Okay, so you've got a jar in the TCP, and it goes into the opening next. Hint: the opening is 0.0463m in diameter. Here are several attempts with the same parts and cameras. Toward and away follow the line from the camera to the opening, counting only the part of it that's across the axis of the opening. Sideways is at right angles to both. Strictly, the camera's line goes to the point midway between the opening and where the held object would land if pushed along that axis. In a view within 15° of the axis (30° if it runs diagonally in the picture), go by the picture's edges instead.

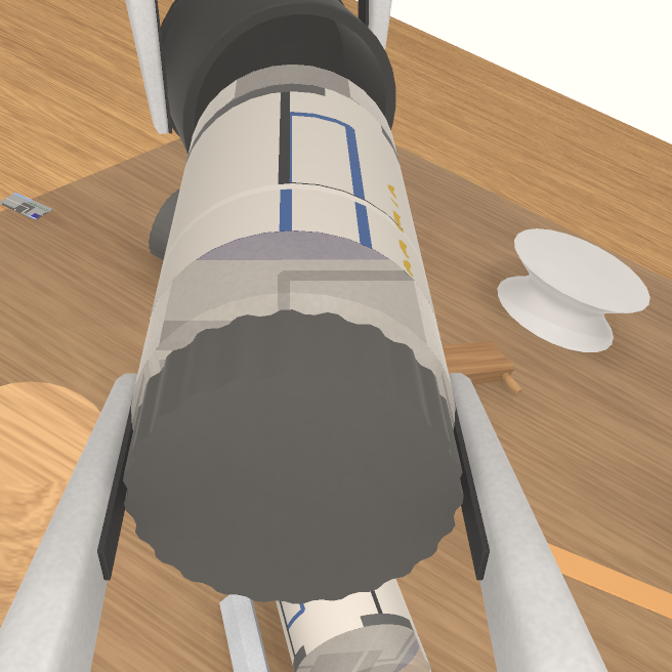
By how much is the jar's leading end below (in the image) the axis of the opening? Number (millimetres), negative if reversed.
3.2
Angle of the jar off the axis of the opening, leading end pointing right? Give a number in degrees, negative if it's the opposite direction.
16
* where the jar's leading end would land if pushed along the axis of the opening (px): [272, 134]
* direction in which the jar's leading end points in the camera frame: [0.00, -0.63, 0.78]
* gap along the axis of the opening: 16.7 mm

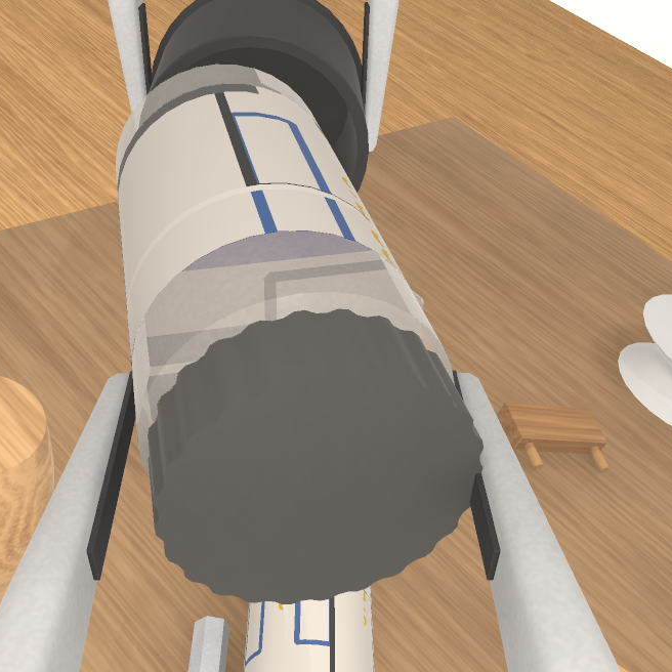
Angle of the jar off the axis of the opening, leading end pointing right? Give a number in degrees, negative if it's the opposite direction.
-11
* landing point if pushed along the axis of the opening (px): [222, 152]
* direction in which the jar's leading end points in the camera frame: [-0.20, -0.62, 0.76]
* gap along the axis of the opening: 6.7 mm

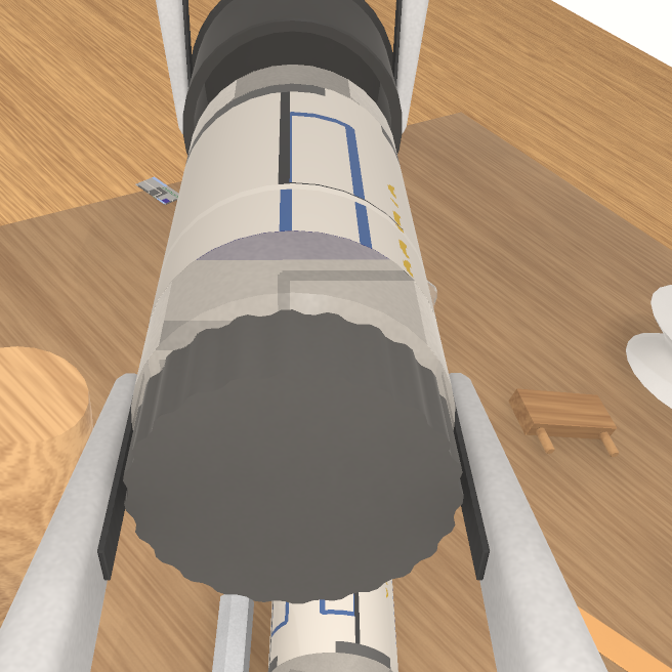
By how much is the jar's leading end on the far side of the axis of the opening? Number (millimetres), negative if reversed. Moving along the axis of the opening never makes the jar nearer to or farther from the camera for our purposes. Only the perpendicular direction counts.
0.0
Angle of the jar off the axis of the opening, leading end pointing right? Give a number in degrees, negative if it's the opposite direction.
0
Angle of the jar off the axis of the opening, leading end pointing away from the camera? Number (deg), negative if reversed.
0
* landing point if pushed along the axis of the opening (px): [292, 133]
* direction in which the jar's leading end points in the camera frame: [0.00, -0.63, 0.78]
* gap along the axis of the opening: 16.8 mm

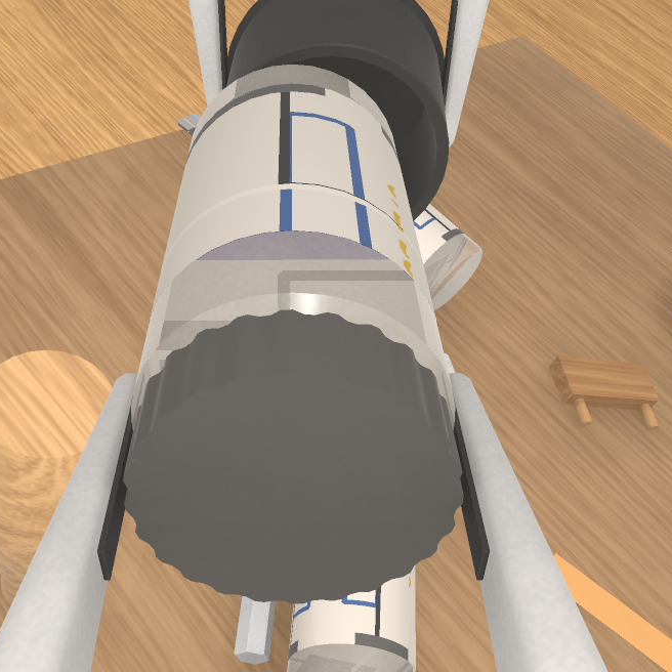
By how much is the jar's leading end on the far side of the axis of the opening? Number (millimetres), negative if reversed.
0.6
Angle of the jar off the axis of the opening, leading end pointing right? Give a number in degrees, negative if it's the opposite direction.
-3
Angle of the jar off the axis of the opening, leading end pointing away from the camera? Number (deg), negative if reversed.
7
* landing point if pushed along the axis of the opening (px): [293, 157]
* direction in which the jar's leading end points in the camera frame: [0.00, -0.63, 0.78]
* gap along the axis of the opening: 3.0 mm

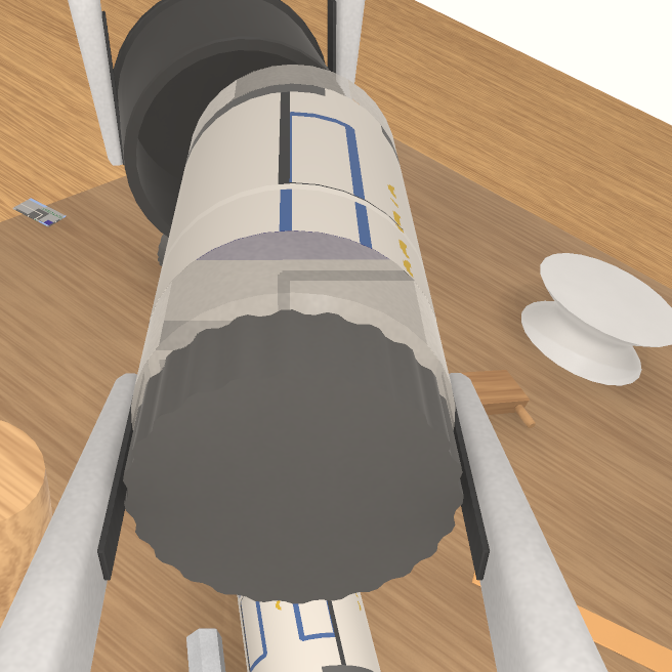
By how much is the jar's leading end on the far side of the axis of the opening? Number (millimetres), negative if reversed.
4.1
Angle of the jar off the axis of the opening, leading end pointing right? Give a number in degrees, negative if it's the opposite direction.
11
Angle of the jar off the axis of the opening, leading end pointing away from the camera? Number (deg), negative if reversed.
5
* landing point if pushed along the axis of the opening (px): [288, 156]
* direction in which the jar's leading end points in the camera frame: [0.00, -0.63, 0.78]
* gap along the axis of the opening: 4.2 mm

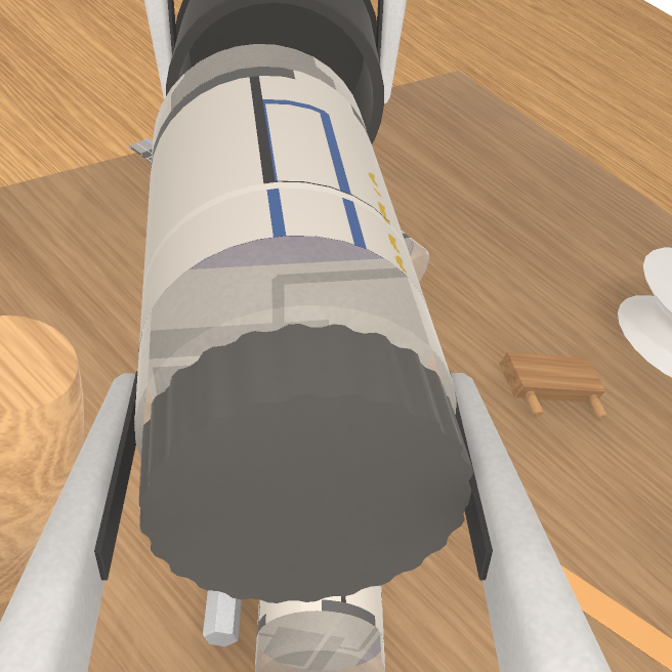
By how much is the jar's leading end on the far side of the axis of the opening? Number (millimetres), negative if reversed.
-1.0
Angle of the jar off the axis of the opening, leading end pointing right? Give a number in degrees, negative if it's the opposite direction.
-5
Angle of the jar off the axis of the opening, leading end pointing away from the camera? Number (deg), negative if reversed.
-1
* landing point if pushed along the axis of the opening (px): [261, 100]
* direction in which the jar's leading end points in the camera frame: [-0.09, -0.68, 0.73]
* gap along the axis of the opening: 22.7 mm

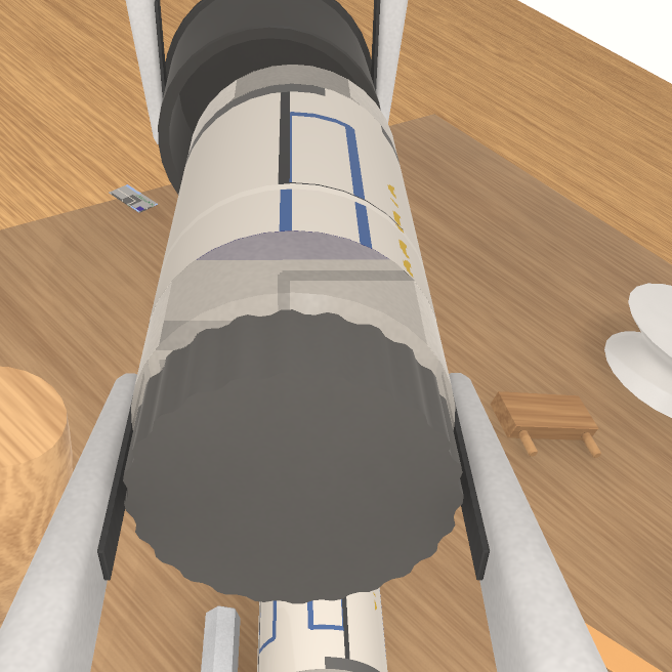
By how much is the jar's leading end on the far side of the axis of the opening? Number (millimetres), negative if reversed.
0.6
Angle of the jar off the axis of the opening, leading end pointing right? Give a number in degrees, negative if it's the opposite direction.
2
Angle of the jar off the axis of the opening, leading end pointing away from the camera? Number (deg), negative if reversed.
0
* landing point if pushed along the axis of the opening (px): [290, 144]
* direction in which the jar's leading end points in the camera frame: [0.00, -0.63, 0.78]
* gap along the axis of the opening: 10.9 mm

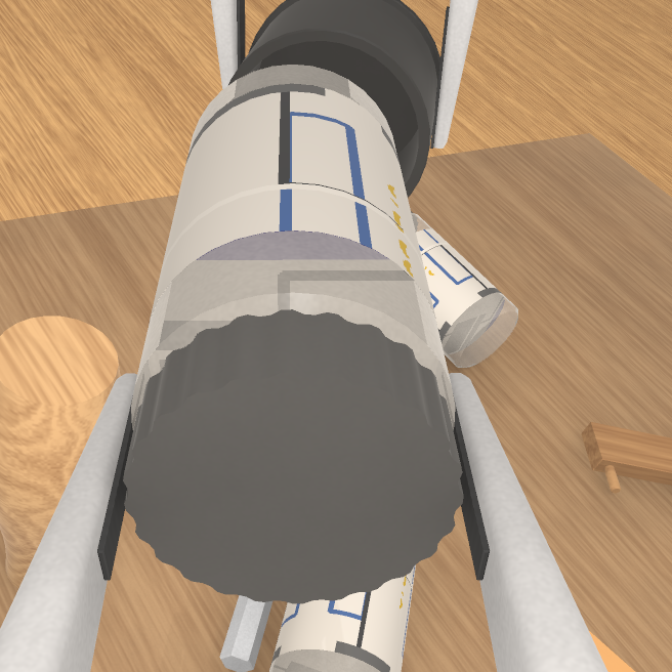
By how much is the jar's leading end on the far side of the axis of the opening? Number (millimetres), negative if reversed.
-2.2
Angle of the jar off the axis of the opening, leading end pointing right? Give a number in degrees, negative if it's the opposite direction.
-10
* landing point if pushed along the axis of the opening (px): [310, 124]
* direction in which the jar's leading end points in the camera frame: [0.00, -0.63, 0.78]
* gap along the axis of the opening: 22.6 mm
